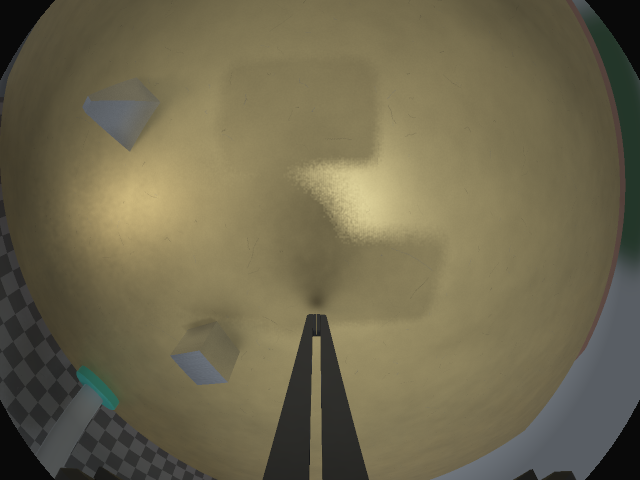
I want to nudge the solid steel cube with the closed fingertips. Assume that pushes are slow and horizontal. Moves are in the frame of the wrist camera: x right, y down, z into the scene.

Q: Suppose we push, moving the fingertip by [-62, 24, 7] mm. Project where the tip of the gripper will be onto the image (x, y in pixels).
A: [220, 342]

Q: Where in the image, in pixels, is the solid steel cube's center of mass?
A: [206, 354]

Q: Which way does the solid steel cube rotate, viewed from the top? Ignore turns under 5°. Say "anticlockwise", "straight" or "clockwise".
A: straight
